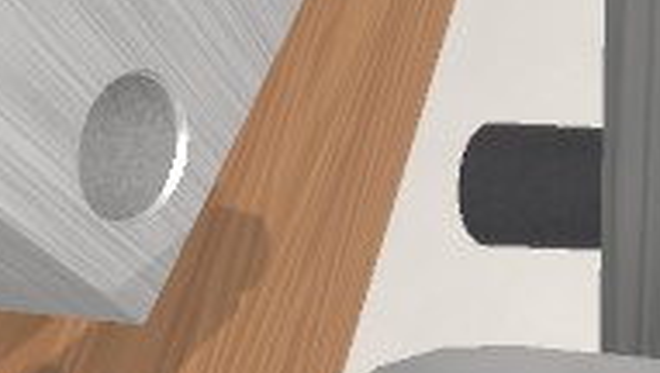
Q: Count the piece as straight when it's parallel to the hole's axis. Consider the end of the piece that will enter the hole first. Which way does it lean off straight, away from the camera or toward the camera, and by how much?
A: Away from the camera, 3°
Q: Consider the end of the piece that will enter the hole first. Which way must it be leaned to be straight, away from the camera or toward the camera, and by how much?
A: Toward the camera, 3°
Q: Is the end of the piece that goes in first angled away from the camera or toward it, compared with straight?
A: away
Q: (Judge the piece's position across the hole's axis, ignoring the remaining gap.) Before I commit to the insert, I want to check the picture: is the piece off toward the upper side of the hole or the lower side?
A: It's off toward the upper side in the picture.
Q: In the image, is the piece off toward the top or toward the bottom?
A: Top
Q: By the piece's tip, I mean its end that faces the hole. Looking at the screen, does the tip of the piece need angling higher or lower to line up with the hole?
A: Higher
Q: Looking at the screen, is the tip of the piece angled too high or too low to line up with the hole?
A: Too low
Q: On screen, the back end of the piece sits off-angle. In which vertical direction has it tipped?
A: Up
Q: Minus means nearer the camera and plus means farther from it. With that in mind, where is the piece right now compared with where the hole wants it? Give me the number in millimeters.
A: +4 mm
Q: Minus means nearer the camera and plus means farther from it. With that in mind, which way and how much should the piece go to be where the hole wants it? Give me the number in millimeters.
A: -4 mm
